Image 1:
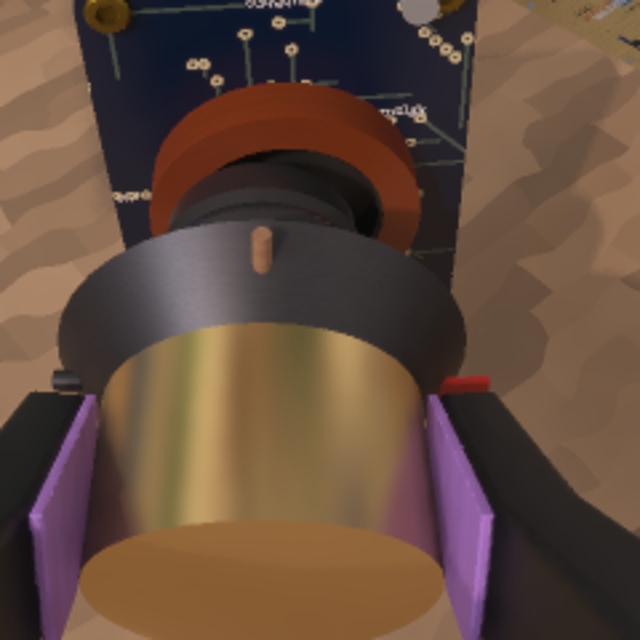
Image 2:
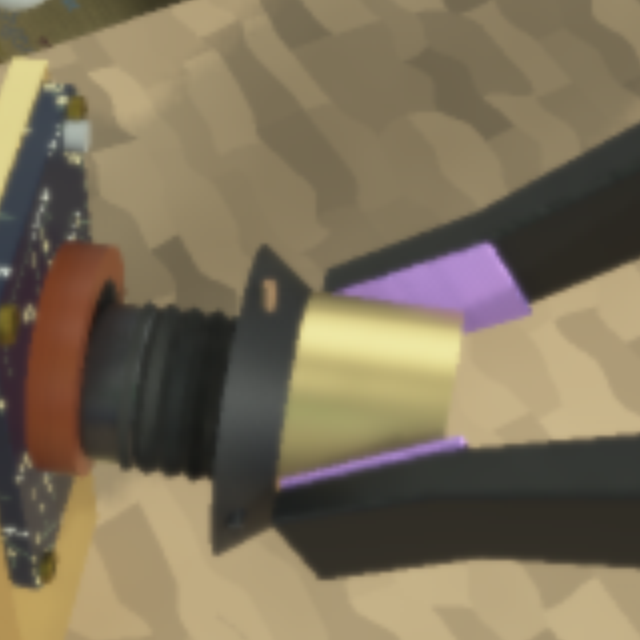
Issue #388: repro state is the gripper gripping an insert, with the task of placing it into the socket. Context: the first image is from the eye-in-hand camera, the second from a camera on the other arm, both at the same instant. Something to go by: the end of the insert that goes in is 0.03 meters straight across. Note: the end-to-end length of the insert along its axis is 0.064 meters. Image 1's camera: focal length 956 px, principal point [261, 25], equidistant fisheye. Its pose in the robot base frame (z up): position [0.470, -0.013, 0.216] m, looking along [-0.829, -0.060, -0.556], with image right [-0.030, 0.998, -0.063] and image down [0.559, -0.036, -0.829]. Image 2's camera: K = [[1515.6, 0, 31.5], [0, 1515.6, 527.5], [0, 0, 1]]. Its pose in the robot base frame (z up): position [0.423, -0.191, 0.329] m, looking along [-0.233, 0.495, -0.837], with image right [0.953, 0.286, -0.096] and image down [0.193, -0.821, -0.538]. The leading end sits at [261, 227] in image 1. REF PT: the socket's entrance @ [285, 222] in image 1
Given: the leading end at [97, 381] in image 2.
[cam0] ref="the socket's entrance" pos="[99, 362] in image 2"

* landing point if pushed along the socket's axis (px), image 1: [261, 226]
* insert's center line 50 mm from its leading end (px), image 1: [261, 503]
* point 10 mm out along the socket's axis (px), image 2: [151, 369]
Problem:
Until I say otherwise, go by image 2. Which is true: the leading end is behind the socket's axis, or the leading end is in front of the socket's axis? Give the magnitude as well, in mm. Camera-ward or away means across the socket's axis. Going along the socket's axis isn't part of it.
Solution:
in front, 1.8 mm
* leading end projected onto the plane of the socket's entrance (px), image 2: [95, 380]
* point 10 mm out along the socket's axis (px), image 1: [287, 268]
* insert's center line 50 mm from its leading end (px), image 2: [366, 419]
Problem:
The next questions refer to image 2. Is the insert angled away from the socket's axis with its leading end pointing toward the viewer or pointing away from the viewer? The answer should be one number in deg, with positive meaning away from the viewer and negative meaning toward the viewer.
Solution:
1.0
